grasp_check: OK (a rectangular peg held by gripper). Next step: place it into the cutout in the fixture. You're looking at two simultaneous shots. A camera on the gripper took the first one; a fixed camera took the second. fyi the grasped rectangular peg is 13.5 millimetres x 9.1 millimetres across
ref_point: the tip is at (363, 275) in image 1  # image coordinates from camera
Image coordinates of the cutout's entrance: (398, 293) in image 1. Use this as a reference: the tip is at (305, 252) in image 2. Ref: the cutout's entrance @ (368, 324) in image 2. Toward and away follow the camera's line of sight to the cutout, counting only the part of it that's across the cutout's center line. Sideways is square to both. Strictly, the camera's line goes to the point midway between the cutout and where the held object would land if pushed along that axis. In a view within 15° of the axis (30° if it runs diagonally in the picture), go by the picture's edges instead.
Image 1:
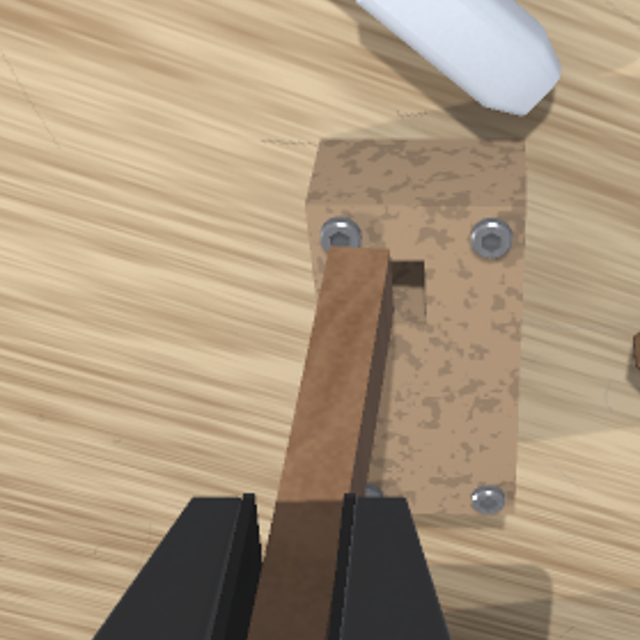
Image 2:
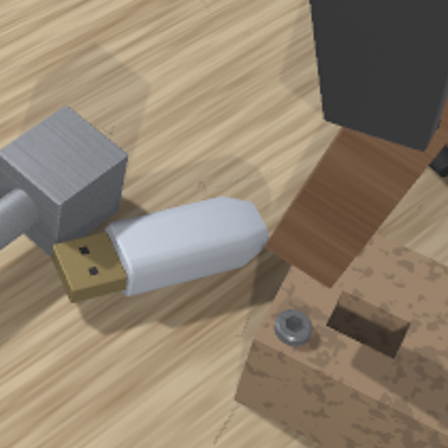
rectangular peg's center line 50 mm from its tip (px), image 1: (312, 557)
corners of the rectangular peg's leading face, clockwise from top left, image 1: (336, 246), (385, 249), (389, 303), (342, 300)
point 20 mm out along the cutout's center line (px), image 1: (389, 368)
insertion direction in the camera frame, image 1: [0.05, -0.71, 0.70]
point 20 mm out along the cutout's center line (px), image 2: (396, 259)
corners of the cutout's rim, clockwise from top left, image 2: (342, 290), (411, 323), (395, 359), (325, 325)
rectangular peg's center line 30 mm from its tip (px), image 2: (370, 162)
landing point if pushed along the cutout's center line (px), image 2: (288, 302)
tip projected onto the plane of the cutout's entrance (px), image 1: (372, 218)

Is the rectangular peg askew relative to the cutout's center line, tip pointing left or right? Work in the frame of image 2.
left

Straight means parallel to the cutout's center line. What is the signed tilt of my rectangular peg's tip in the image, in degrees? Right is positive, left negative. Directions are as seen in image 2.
-9.9°

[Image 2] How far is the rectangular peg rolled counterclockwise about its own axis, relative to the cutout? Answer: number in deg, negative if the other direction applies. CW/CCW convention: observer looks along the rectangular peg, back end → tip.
-1.1

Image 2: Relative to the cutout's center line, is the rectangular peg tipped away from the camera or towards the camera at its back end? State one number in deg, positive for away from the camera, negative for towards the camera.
-3.8

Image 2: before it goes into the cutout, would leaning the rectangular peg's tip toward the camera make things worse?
no

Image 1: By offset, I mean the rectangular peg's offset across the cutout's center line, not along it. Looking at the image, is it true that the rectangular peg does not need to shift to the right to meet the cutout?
No

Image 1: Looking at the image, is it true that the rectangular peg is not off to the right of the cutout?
Yes
